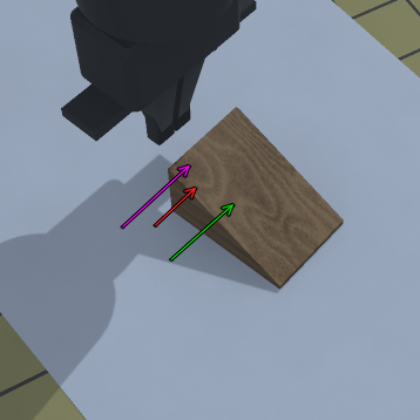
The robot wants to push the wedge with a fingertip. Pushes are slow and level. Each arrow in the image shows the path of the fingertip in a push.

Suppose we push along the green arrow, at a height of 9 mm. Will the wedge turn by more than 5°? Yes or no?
No
